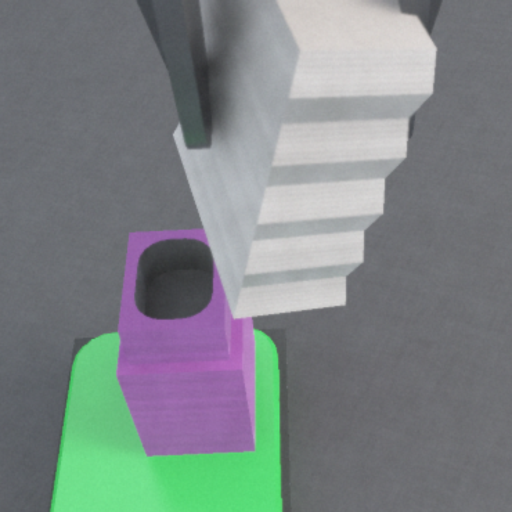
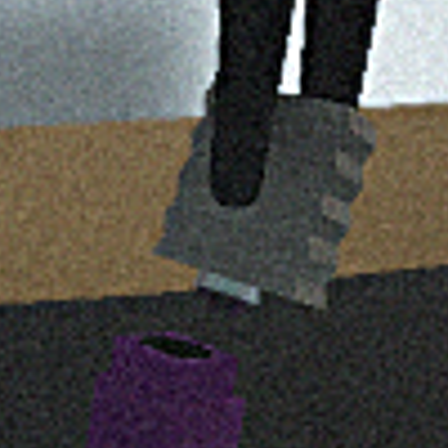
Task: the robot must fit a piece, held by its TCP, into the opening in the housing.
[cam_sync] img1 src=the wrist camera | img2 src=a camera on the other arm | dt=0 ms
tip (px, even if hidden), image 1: [246, 251]
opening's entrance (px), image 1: [174, 277]
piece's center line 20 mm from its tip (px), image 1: [269, 155]
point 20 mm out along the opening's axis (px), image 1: [153, 188]
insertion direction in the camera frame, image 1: [0.04, 0.59, 0.80]
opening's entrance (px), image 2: [176, 347]
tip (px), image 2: [225, 316]
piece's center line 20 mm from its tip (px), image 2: [254, 229]
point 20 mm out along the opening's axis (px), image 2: [189, 255]
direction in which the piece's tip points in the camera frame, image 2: [-0.32, 0.93, -0.15]
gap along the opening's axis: 6.4 mm
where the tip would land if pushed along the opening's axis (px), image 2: [220, 344]
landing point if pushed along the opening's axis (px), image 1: [249, 277]
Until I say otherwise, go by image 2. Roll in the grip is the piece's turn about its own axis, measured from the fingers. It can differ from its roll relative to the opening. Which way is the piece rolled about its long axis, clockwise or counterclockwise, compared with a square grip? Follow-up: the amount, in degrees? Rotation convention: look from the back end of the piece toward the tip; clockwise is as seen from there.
16 degrees counterclockwise
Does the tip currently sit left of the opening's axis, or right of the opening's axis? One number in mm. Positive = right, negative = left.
9.4
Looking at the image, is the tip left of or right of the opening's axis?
right
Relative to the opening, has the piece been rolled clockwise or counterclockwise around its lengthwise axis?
counterclockwise
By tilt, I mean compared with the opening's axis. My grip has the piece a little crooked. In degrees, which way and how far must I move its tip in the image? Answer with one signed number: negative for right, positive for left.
-10°
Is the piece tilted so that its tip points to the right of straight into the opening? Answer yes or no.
no
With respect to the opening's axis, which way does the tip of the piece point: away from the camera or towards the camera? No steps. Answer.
towards
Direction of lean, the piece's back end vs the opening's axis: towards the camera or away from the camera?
away
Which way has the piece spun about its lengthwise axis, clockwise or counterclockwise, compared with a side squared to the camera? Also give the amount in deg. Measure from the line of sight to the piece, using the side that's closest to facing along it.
28 degrees clockwise
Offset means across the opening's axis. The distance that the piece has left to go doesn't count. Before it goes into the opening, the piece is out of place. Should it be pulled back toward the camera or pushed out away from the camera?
Pulled back
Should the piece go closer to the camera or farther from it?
Closer
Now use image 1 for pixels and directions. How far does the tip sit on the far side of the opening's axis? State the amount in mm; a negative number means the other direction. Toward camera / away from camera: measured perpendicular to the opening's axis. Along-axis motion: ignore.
-2.7
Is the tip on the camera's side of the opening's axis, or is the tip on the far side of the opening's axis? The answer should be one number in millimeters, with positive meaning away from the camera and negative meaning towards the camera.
-2.7
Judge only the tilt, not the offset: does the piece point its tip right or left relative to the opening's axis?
left
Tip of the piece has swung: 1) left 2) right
1
